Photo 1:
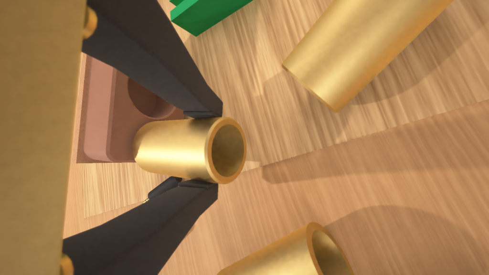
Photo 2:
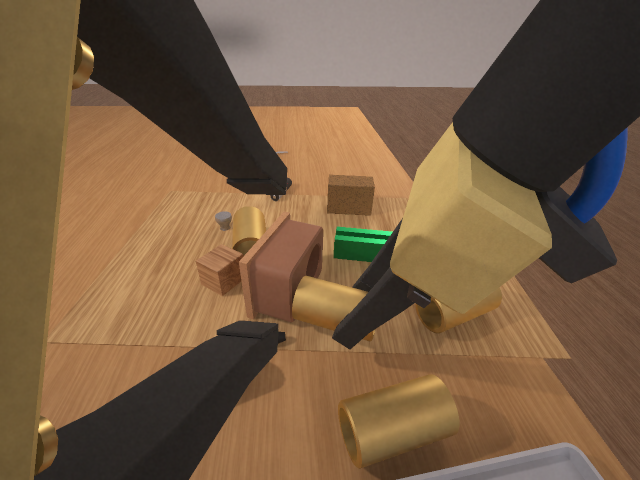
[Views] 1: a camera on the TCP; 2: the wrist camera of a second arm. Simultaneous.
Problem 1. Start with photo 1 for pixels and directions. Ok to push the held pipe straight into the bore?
Not yet. Move the held pipe 39 mm toward the top of the picture and 6 mm away from the viewer. Then guide it straight in.
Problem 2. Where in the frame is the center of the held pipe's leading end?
[157, 147]
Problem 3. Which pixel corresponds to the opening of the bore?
[155, 90]
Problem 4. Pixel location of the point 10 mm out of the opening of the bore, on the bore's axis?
[164, 89]
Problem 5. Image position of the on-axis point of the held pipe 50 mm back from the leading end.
[210, 149]
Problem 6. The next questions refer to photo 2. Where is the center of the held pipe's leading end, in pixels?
[300, 297]
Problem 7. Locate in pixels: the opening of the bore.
[313, 264]
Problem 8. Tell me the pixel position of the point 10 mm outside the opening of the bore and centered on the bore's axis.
[324, 267]
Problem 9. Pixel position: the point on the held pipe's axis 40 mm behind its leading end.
[347, 310]
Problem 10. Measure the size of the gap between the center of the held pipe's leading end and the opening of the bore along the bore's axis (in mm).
3 mm
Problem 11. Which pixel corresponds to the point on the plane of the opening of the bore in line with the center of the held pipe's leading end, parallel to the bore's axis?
[296, 296]
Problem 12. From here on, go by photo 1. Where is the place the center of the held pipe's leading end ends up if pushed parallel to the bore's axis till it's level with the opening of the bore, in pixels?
[154, 146]
